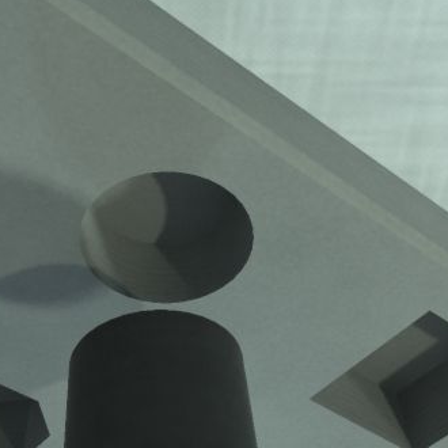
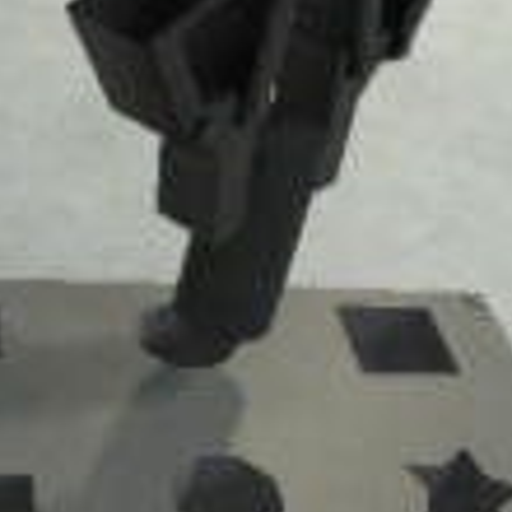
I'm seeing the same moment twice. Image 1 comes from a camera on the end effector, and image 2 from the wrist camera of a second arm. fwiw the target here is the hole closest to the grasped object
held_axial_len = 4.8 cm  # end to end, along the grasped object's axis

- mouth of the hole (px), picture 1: (166, 241)
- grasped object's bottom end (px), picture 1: (156, 367)
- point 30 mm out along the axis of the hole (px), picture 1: (169, 428)
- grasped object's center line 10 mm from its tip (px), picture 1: (159, 436)
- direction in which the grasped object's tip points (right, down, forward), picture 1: [-0.05, -0.58, 0.81]
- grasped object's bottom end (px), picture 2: (222, 310)
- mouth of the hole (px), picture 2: (185, 335)
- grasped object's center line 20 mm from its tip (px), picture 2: (243, 237)
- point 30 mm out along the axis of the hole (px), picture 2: (206, 229)
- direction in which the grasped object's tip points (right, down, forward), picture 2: [-0.10, 0.78, 0.62]
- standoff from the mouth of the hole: 14 mm
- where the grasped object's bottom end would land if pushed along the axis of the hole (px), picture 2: (212, 358)
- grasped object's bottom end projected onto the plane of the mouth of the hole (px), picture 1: (156, 290)
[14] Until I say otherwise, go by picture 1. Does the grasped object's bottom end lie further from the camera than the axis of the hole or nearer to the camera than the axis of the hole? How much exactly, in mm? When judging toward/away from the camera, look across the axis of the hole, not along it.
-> 10 mm further
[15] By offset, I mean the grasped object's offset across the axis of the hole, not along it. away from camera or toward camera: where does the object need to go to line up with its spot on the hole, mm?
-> toward camera, 10 mm
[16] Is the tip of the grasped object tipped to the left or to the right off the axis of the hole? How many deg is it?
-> 2° left
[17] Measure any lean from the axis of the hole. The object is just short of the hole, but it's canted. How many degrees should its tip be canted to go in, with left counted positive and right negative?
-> -2°
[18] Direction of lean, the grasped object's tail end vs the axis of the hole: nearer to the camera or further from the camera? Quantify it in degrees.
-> 2° further
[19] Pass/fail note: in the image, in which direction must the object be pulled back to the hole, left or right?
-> Right
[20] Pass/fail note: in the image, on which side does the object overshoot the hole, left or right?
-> Left
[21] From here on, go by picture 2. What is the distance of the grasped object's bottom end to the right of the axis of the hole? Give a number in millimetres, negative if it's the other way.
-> 7
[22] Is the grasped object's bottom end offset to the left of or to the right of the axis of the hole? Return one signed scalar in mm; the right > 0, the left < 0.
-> 7
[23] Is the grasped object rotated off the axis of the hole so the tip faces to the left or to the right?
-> left
